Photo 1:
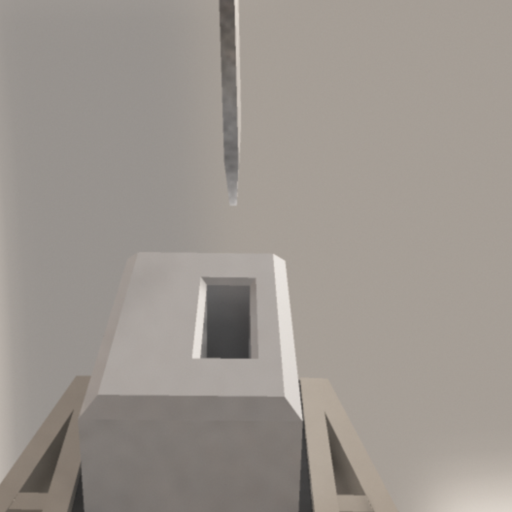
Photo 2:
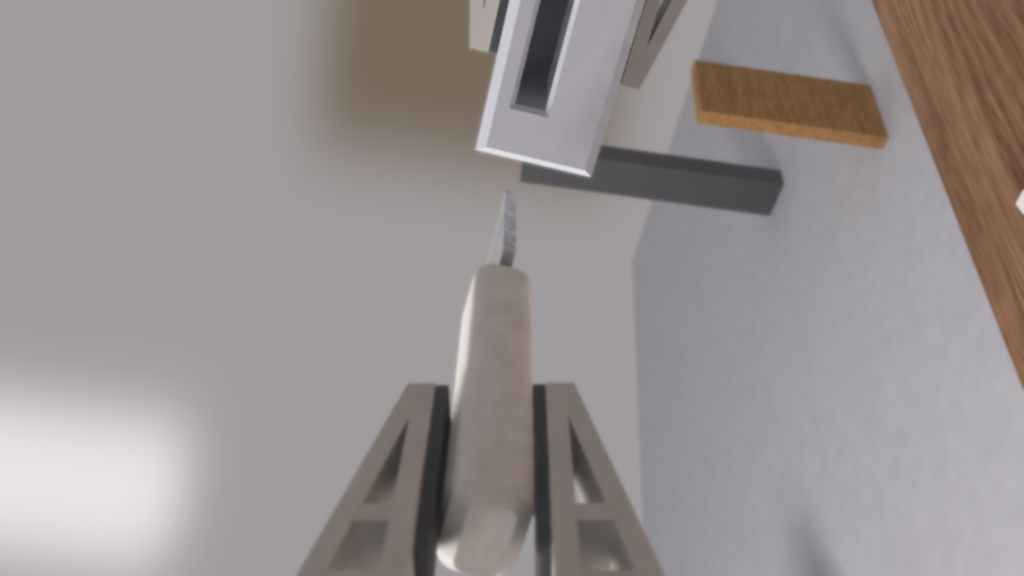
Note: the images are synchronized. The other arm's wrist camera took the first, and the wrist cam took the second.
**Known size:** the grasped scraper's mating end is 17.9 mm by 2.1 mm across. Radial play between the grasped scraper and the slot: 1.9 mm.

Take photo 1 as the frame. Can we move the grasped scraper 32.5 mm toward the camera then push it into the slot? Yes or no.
No. Tilt the grasped scraper's back end 4° away from the camera, pivoting on its tip. Then make that move, and push it straight in.

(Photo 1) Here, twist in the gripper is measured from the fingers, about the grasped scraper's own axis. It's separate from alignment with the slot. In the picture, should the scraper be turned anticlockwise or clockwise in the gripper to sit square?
anticlockwise

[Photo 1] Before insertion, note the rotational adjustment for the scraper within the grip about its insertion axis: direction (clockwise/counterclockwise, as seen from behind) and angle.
Counterclockwise, 15°

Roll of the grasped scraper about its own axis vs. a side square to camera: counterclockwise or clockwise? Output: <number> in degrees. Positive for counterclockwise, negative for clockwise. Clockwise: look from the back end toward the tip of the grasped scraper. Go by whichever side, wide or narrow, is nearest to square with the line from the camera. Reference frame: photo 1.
-2
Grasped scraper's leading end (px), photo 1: [234, 189]
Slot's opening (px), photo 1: [227, 314]
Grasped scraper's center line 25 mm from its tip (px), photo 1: [230, 29]
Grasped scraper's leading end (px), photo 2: [500, 220]
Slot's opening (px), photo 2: [543, 54]
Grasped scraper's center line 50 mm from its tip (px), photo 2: [493, 356]
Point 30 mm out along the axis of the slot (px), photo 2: [538, 115]
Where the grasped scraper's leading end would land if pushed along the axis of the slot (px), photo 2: [502, 206]
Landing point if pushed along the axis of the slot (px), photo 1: [234, 225]
